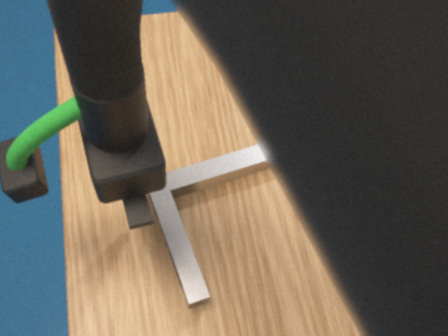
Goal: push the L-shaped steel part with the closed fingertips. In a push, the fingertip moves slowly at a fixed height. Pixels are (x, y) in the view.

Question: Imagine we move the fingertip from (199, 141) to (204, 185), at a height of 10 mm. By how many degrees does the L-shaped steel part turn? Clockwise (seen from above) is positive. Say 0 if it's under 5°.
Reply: 0

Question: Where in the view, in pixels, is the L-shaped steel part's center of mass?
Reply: (205, 200)

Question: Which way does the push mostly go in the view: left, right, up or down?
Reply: down
